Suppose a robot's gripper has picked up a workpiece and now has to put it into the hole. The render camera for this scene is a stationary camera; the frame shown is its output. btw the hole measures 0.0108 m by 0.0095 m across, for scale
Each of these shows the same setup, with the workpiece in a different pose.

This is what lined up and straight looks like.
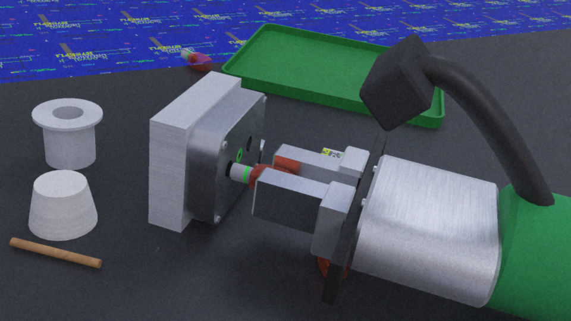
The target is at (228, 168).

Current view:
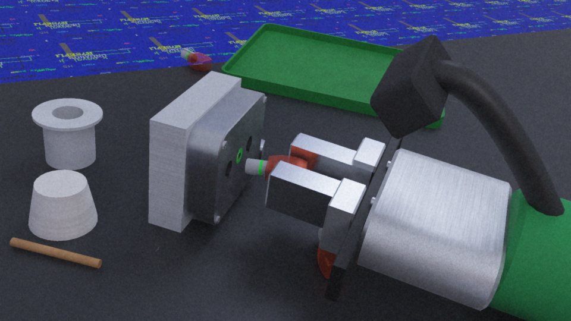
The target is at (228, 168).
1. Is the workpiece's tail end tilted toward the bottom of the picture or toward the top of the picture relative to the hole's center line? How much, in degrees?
up, 8 degrees
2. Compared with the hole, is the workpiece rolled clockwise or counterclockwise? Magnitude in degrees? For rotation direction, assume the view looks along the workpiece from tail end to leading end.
counterclockwise, 16 degrees
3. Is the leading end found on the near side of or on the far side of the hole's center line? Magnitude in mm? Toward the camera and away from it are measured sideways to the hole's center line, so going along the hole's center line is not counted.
far side, 6.5 mm
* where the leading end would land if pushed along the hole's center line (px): (234, 162)

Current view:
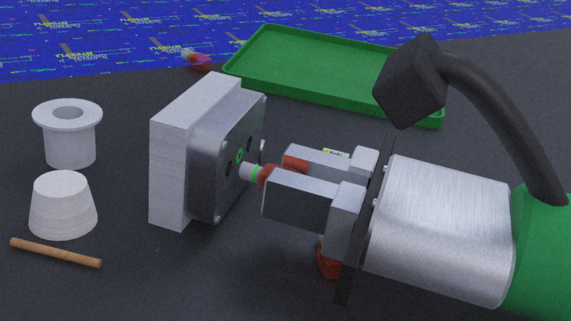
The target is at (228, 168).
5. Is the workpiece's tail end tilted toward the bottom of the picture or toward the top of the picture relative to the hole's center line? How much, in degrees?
down, 2 degrees
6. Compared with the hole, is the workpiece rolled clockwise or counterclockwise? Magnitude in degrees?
0 degrees
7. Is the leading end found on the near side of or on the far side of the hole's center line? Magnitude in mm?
near side, 1.6 mm
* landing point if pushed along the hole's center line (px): (229, 164)

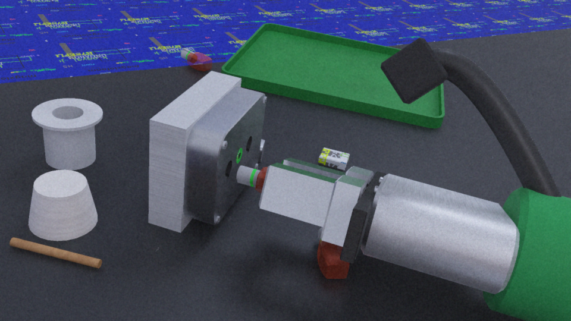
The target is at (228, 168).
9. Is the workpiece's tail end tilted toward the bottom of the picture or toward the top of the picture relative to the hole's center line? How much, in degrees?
0 degrees
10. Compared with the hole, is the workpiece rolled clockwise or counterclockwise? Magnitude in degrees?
clockwise, 5 degrees
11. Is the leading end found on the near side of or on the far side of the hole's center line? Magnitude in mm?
near side, 1.7 mm
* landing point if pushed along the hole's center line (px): (227, 169)

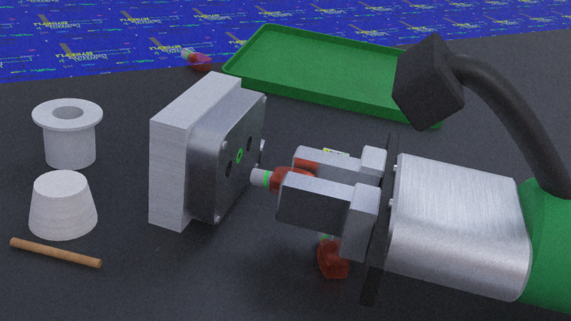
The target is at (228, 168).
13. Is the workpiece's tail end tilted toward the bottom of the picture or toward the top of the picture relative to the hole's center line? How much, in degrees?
up, 4 degrees
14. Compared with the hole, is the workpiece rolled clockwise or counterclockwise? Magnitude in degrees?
counterclockwise, 9 degrees
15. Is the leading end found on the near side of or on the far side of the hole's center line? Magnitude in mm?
far side, 0.1 mm
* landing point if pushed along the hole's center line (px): (228, 168)

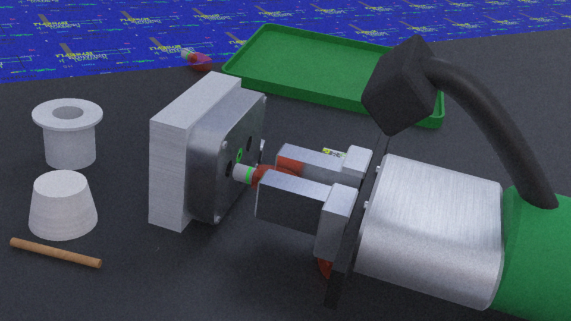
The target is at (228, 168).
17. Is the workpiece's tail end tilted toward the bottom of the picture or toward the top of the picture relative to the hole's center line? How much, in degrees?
0 degrees
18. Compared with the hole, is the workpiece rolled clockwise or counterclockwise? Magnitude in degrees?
0 degrees
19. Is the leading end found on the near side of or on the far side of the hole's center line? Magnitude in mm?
near side, 0.1 mm
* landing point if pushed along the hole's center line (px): (228, 168)

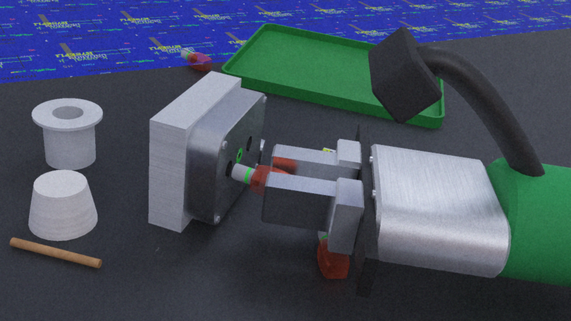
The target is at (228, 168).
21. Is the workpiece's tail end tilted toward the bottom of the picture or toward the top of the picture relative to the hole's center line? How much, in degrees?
down, 3 degrees
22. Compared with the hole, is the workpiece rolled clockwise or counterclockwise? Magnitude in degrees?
counterclockwise, 10 degrees
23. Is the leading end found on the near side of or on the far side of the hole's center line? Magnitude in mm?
0.0 mm
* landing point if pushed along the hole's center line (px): (228, 168)

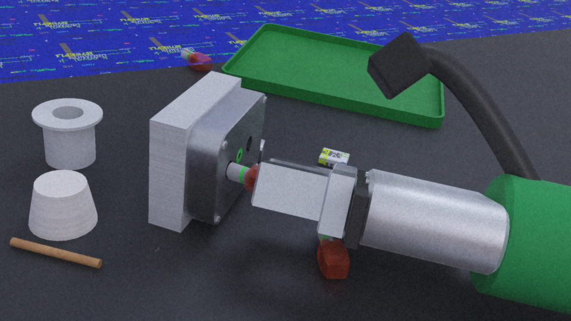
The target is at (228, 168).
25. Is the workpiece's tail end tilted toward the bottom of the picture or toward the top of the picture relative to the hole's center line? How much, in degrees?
down, 3 degrees
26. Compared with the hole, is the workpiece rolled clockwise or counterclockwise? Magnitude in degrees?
clockwise, 2 degrees
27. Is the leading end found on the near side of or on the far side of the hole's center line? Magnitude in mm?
far side, 0.3 mm
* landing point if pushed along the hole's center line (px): (228, 169)
